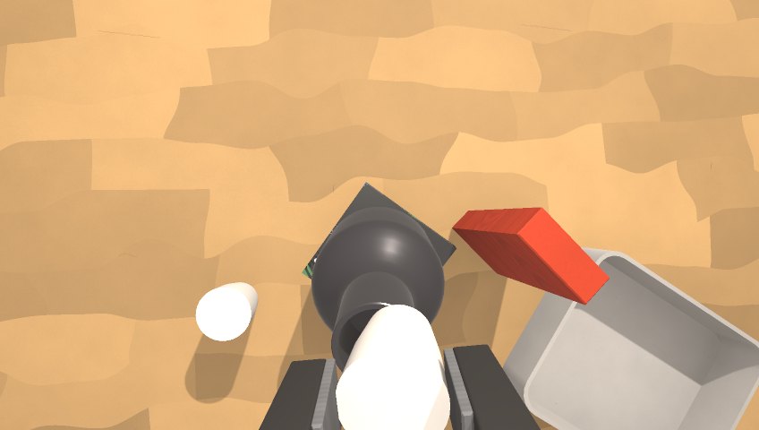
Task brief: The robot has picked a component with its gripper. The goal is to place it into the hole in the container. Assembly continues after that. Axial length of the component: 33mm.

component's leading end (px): (399, 336)
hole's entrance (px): (376, 345)
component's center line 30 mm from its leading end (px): (392, 396)
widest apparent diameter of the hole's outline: 77 px
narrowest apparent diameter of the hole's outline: 72 px
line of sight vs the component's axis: 27°
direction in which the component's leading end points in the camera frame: [0.10, -0.18, 0.98]

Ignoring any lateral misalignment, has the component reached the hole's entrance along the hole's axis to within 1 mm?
no
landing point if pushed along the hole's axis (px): (398, 329)

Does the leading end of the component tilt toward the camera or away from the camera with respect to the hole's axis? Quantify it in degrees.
toward, 1°

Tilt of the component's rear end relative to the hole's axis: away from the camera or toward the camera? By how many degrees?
away, 1°

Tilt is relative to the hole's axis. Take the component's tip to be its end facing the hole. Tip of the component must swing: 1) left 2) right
1

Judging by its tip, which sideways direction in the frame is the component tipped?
Right

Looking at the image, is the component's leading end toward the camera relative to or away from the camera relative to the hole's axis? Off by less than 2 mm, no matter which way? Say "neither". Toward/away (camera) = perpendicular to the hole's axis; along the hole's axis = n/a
toward
